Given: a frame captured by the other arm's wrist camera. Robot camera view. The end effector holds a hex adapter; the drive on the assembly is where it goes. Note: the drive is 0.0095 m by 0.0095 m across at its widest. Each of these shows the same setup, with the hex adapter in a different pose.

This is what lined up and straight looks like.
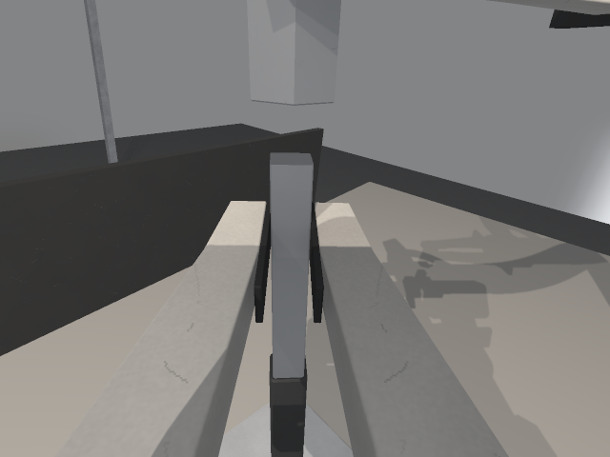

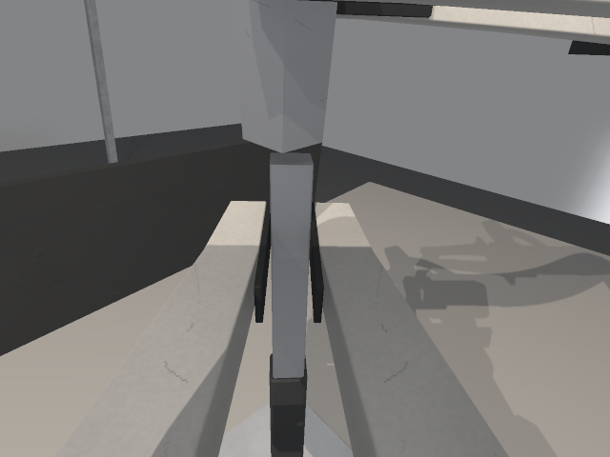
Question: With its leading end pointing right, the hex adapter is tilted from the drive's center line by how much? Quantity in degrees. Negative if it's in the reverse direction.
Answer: -1
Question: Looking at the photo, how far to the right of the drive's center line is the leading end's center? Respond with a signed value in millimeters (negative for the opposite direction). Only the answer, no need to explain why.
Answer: -2
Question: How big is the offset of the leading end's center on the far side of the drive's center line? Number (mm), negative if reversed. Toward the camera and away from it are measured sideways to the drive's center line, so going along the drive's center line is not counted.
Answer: 0
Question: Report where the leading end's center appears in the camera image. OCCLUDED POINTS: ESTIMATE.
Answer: x=283, y=130

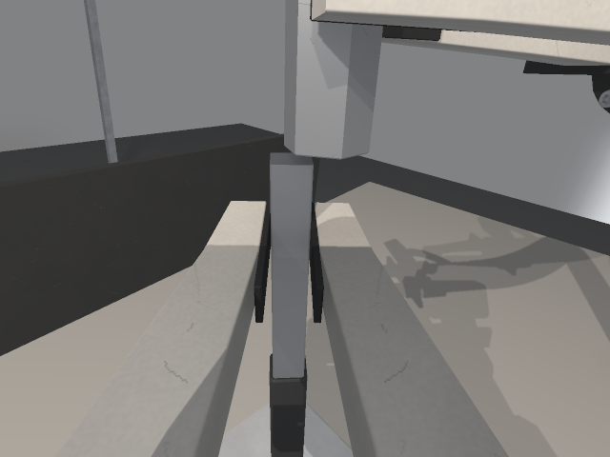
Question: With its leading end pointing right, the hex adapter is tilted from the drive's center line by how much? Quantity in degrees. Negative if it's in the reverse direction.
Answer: 0
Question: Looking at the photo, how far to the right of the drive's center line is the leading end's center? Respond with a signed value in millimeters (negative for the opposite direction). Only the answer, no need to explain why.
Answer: 8
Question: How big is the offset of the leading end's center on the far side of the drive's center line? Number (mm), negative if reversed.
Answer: -1
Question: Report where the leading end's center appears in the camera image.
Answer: x=325, y=149
